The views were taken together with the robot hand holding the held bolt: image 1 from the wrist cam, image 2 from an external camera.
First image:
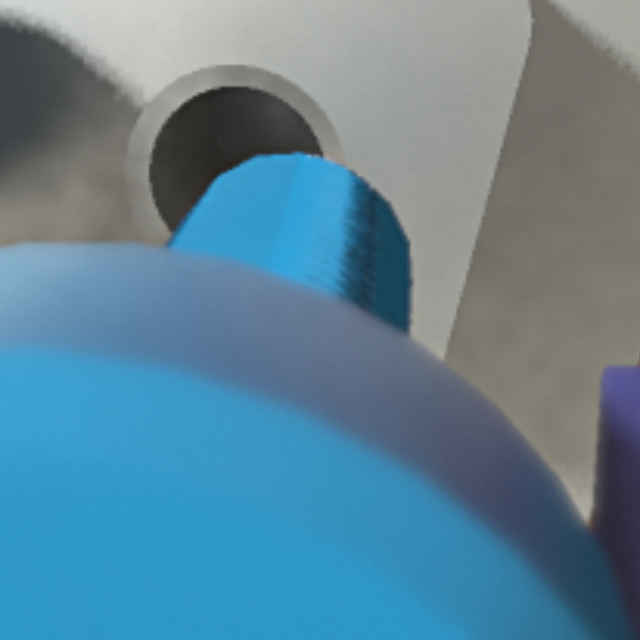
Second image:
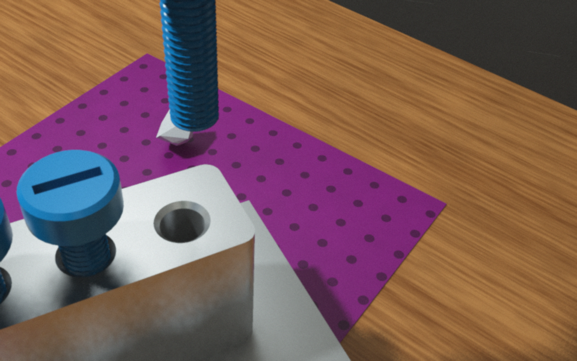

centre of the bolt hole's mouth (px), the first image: [235, 181]
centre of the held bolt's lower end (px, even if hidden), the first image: [295, 269]
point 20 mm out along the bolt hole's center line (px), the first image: [211, 218]
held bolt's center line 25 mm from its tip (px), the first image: [263, 359]
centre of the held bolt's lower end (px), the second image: [194, 116]
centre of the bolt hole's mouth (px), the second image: [182, 221]
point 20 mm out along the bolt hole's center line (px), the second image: [178, 181]
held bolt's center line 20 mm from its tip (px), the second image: [191, 65]
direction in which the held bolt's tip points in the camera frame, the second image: [-0.05, 0.71, 0.70]
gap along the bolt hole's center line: 43.7 mm
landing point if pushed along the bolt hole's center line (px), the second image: [200, 209]
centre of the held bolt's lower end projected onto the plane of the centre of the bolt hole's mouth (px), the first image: [328, 174]

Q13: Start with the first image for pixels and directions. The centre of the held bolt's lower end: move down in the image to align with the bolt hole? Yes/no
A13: yes
